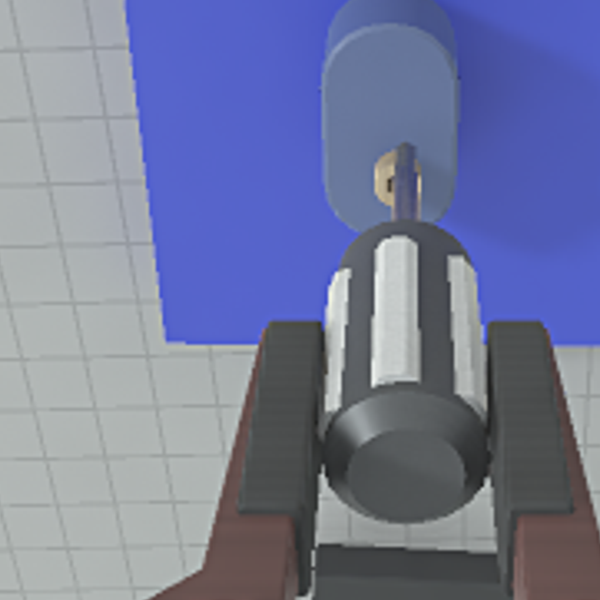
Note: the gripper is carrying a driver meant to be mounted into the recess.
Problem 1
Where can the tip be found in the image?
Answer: (405, 151)
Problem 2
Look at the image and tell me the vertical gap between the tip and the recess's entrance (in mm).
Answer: 9.2 mm
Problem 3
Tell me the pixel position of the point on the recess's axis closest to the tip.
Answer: (397, 209)
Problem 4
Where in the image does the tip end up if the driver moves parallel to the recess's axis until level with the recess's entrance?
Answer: (405, 129)
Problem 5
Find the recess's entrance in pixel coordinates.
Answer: (397, 185)
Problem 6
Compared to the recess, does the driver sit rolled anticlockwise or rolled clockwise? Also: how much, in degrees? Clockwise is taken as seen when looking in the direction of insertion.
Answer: Hard to tell from this view: probably between 15.0 degrees clockwise and 23.0 degrees anticlockwise. A closer look or another angle would help.
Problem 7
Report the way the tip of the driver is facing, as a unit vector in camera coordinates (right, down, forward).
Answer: [0.00, -0.57, 0.82]
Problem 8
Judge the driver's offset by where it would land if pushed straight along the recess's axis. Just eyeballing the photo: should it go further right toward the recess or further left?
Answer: It should go further left.
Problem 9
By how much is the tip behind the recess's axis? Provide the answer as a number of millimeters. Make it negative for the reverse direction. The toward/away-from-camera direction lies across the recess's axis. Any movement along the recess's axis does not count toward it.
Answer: -10.9
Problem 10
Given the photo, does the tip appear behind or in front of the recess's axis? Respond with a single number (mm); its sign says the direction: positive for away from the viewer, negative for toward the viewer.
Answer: -10.9
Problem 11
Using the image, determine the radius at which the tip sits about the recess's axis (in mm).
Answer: 11.0 mm
